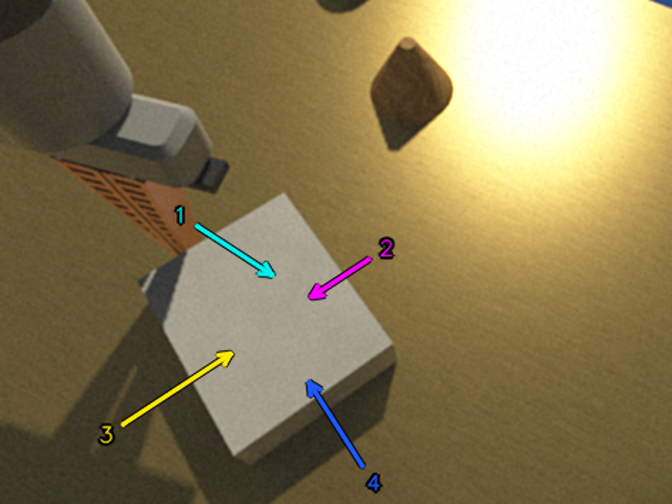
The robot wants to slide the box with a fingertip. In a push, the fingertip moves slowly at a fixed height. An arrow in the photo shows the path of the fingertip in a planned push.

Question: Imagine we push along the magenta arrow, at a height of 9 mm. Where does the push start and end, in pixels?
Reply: From (369, 259) to (311, 296)

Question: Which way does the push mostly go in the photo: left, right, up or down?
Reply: left

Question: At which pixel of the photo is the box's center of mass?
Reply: (268, 320)

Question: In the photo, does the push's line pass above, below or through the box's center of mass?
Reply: Through it

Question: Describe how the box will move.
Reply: It slides along with almost no turn.
